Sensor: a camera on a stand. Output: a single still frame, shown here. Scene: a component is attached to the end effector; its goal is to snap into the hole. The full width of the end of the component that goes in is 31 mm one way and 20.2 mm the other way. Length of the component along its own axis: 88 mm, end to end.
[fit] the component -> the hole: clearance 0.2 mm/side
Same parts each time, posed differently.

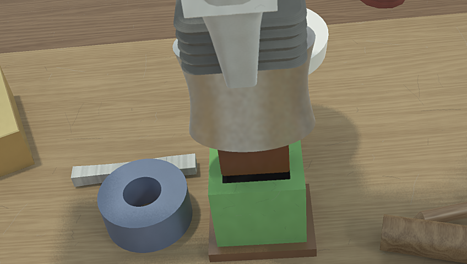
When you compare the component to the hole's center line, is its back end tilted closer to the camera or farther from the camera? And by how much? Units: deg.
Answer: 0°
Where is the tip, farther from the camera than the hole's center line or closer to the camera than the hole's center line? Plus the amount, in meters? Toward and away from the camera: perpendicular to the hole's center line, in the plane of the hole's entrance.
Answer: 0.0000 m
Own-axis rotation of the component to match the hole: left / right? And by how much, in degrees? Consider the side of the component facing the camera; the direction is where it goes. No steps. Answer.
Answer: 0°
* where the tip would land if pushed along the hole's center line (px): (255, 164)

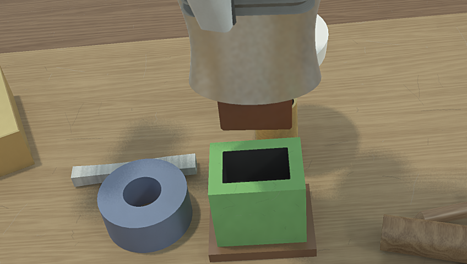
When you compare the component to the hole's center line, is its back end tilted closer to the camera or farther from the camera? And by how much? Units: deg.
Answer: closer, 2°
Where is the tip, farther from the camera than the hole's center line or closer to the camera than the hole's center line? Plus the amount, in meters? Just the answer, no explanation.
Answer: farther, 0.0056 m
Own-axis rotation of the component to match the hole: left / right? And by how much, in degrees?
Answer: right, 3°
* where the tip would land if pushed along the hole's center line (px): (260, 155)

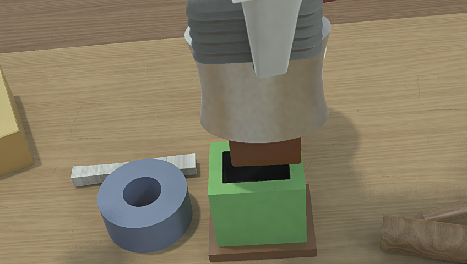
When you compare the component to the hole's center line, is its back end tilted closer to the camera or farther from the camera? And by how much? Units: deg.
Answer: closer, 1°
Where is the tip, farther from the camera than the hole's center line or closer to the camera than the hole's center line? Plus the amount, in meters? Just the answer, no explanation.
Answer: closer, 0.0004 m
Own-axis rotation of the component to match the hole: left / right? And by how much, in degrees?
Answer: right, 2°
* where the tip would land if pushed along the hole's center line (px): (267, 164)

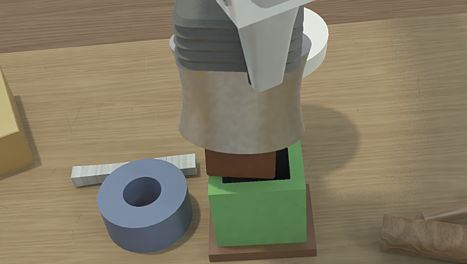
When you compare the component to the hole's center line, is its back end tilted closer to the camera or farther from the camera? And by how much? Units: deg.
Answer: farther, 1°
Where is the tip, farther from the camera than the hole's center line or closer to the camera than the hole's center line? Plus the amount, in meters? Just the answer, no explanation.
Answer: closer, 0.0005 m
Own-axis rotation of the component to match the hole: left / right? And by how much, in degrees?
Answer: right, 4°
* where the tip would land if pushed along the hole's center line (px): (242, 167)

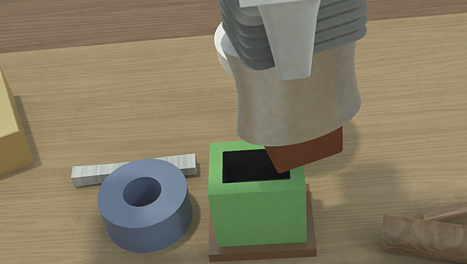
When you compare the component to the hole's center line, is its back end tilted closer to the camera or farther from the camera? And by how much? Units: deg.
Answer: closer, 1°
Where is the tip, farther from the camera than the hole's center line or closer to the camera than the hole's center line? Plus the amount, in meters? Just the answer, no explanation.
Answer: closer, 0.0023 m
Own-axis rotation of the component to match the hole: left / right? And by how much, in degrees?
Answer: left, 18°
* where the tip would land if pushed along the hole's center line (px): (302, 166)

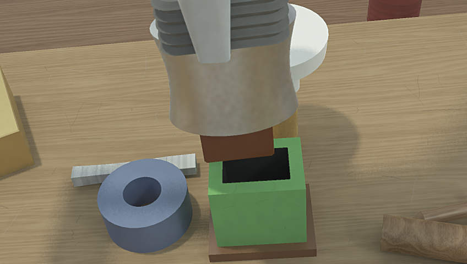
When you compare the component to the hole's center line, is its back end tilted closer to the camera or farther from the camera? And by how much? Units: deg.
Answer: 0°
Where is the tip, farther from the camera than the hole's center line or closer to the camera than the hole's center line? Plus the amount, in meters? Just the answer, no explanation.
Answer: farther, 0.0005 m
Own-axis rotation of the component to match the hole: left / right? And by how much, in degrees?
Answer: left, 4°
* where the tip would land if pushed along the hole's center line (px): (240, 165)

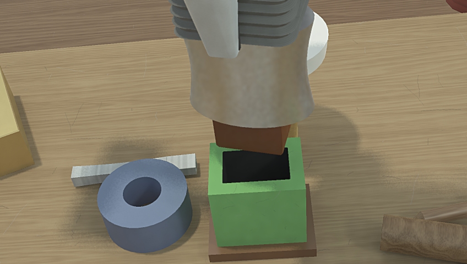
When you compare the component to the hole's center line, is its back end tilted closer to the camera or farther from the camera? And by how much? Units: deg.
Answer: 0°
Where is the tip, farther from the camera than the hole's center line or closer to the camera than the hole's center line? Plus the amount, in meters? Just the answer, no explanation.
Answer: farther, 0.0064 m
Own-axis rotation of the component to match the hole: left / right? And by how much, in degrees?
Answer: right, 15°
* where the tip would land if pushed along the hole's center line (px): (256, 155)

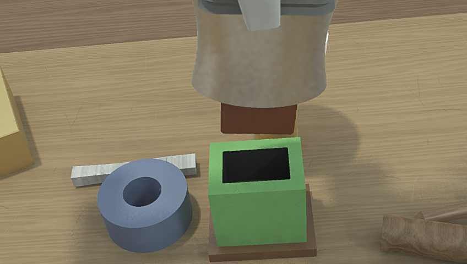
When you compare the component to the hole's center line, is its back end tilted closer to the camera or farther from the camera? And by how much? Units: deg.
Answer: closer, 1°
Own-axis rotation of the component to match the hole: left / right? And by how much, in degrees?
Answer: 0°
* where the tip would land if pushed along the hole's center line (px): (260, 164)
